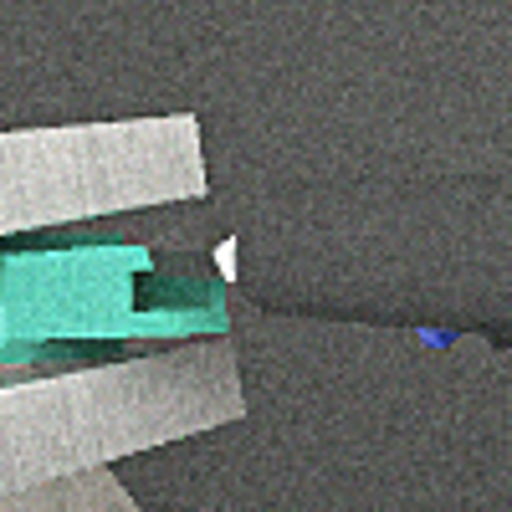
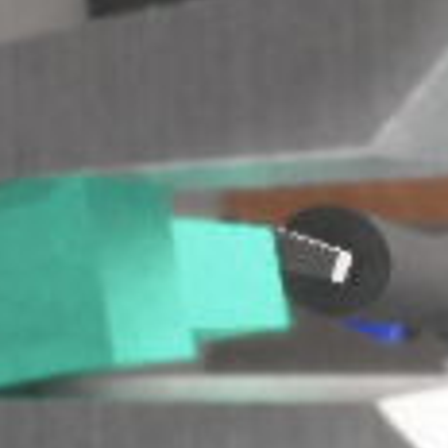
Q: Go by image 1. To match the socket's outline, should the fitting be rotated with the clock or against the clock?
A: with
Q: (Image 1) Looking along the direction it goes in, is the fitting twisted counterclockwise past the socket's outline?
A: Yes.
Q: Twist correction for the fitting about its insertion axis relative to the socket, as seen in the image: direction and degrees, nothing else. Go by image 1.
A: clockwise 30°
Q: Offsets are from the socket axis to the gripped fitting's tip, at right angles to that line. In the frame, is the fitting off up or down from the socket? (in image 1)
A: up
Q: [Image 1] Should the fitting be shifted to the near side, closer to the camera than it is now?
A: No
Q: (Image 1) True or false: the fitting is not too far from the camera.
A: True
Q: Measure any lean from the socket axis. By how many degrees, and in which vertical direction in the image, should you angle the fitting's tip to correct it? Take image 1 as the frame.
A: 4° down
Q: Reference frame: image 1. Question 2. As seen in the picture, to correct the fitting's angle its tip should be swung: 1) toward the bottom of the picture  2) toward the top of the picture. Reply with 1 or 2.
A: 1
